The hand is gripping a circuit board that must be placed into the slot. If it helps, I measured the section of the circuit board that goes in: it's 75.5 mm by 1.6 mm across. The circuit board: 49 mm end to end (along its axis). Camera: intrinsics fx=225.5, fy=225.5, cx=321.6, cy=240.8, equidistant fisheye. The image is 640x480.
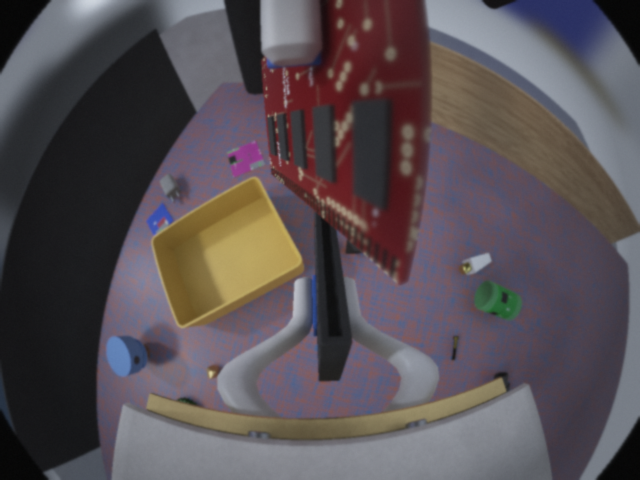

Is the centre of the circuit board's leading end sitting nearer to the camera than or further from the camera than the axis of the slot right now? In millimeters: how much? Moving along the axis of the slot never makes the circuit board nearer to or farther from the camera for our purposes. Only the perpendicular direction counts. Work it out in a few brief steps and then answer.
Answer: Leading end at (305,201), slot at (326,232)
Gap along the axis ≈ 16.9 mm
Pushed straight in, it lands at (306,248)
Its miss has a component of 16.2 px nearer to the camera
Scale that way ≈ 1.9 px/mm
Offset = 16.2 / 1.9 = 8.5 mm
Answer: nearer, 8.5 mm

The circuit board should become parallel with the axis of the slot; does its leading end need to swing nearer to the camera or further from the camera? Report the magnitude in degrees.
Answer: further, 8°

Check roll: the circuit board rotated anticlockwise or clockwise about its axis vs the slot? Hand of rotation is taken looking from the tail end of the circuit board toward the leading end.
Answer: anticlockwise

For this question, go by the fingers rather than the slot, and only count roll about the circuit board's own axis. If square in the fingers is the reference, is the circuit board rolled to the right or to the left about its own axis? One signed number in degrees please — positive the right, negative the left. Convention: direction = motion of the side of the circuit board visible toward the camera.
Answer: 23

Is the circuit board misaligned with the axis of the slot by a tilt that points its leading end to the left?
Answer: no

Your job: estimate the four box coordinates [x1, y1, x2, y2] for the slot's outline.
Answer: [318, 185, 343, 335]

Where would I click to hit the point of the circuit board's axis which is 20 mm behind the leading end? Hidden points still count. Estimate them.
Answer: (300,126)

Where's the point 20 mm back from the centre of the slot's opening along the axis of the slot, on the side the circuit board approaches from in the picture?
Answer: (329,178)

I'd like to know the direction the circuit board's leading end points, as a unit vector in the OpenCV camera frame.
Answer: [0.04, 0.86, 0.51]

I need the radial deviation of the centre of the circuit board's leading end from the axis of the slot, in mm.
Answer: 10.7 mm
